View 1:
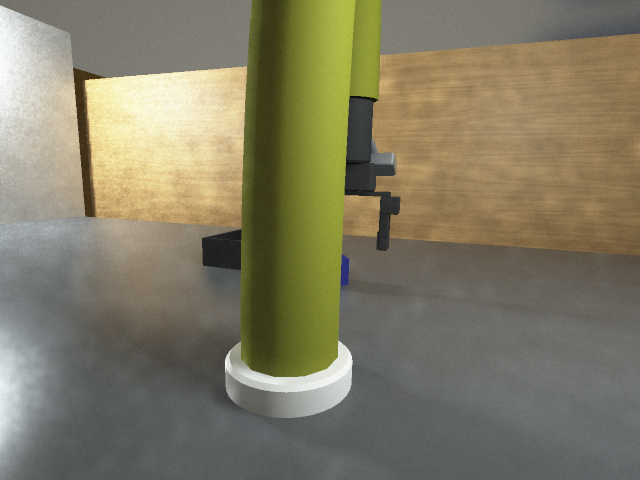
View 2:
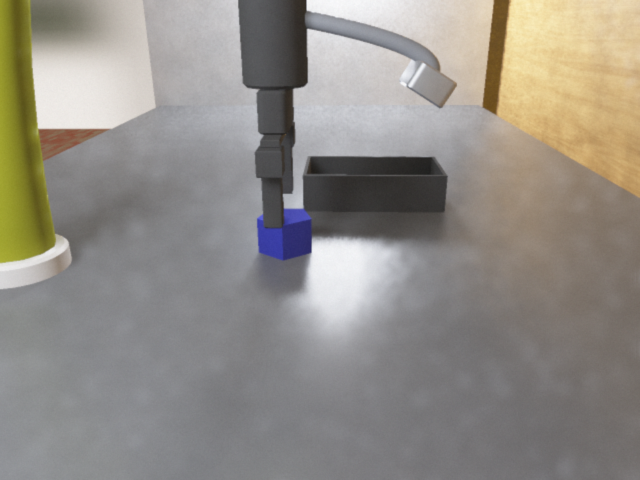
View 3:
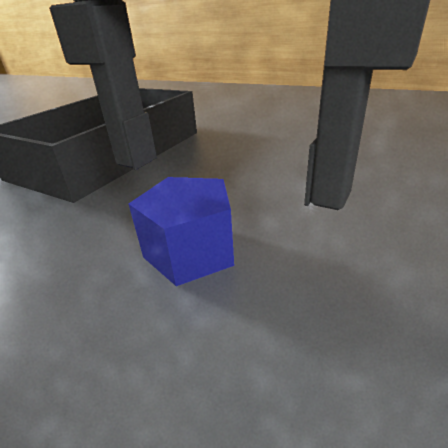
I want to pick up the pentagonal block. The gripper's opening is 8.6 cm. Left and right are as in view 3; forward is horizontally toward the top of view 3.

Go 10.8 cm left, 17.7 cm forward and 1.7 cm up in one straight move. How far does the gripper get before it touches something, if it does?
All the way
